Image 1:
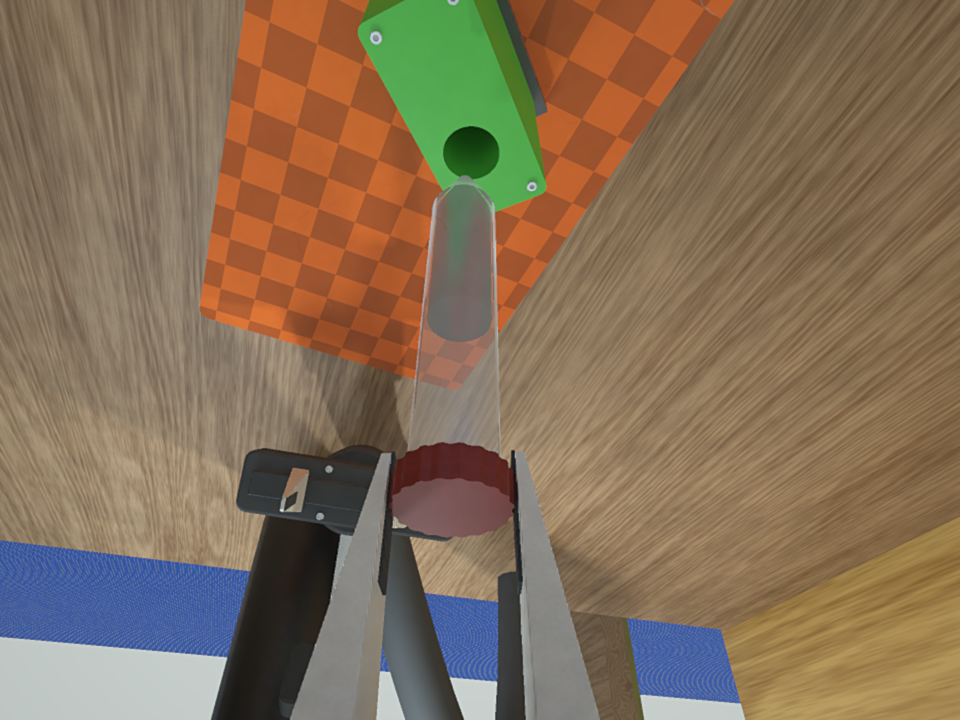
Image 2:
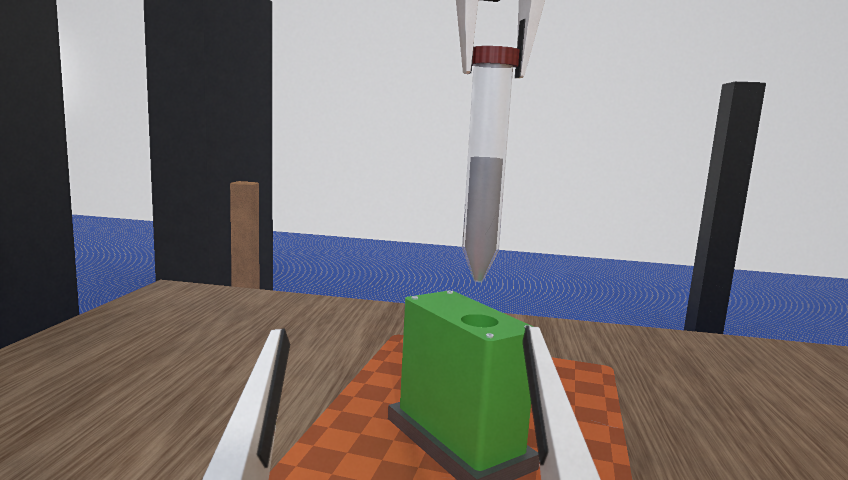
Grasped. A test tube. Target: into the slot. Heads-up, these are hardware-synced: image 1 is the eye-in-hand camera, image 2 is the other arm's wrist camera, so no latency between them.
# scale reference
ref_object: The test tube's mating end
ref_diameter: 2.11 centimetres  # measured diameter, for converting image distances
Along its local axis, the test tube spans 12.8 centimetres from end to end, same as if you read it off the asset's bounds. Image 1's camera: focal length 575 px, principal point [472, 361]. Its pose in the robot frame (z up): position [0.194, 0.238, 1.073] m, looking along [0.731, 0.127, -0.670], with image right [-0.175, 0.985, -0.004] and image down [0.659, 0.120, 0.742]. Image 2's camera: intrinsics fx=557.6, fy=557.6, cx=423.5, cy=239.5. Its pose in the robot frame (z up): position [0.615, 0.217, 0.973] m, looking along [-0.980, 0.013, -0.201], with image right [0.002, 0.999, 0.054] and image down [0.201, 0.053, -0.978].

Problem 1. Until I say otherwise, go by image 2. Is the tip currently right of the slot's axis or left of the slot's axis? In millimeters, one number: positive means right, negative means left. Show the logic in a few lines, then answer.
Tip at [478, 281], slot at [479, 320]
Gap along the axis ≈ 23.5 mm
Pushed straight in, it lands at [475, 319]
Its miss has a component of 4.4 px left
Scale that way ≈ 1.71 px/mm
Offset = 4.4 / 1.71 = 2.6 mm
Answer: -2.6
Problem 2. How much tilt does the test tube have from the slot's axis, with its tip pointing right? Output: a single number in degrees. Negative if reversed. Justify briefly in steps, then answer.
Tip at [478, 281]
50 mm back along its center line: [484, 195]
If it were straight, that would be at [484, 195]
The difference has a component of 0.6 px left
At about 1.79 px/mm, that's 0.6 / 1.79 = 0.3 mm
Its rear end leans asin(0.3 / 50) = 0° that way
Answer: 0
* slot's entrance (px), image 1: [471, 153]
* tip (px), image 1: [464, 182]
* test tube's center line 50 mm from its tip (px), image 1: [461, 271]
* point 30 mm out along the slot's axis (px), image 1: [470, 196]
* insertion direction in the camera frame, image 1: [0.00, -0.74, 0.67]
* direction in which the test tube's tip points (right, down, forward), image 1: [0.01, -0.75, 0.67]
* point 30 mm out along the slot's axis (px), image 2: [483, 271]
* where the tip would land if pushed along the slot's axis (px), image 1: [465, 149]
